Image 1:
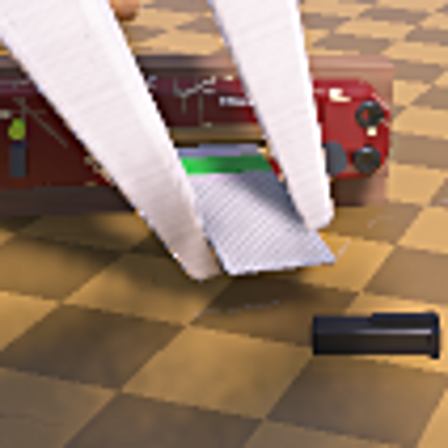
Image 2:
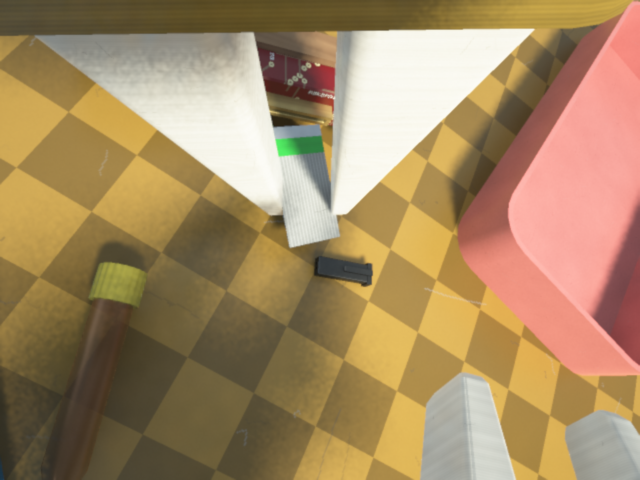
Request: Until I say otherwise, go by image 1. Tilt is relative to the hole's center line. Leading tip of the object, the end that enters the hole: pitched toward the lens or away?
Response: Toward the lens
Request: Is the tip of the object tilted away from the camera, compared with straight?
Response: No
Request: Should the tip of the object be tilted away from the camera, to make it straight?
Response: Yes
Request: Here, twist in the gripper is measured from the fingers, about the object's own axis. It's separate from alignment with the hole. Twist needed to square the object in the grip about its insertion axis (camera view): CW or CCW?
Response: CCW
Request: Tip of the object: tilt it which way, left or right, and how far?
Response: 12° to the right
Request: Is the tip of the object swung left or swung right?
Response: It's swung left.
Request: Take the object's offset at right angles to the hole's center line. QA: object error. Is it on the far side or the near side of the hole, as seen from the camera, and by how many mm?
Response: Near side, 2 mm
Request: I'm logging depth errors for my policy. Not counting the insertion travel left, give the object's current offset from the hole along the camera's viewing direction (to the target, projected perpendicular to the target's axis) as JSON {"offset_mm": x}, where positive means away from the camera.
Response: {"offset_mm": -2}
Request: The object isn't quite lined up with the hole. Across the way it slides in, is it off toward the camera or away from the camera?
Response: toward
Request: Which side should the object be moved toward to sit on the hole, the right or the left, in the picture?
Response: right
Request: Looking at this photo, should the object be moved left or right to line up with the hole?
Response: It should be moved right.
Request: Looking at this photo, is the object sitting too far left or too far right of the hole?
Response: It's sitting too far left.
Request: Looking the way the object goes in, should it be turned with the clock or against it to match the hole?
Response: Against it
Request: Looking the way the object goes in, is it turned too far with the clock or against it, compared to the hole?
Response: With it
